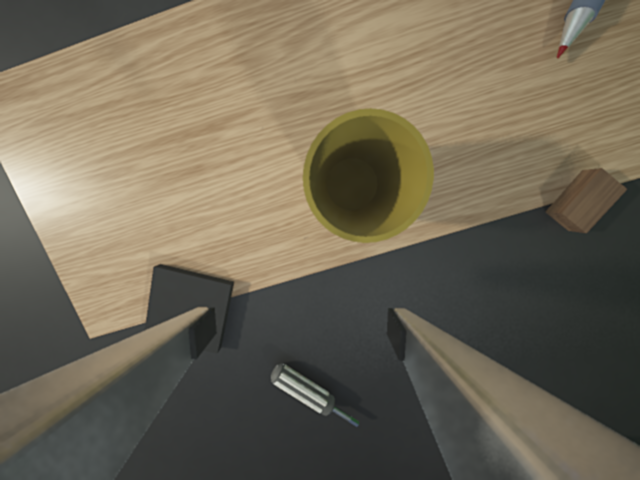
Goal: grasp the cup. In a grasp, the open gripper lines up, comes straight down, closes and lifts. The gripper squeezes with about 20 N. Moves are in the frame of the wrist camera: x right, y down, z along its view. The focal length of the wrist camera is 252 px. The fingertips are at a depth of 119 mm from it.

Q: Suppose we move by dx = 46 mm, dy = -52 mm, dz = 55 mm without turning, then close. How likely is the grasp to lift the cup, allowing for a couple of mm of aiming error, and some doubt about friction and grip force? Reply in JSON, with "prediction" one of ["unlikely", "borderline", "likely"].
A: {"prediction": "borderline"}

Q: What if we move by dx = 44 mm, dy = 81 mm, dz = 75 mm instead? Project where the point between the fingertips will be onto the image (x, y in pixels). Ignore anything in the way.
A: (365, 393)

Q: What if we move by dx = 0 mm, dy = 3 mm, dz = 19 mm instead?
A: (303, 314)
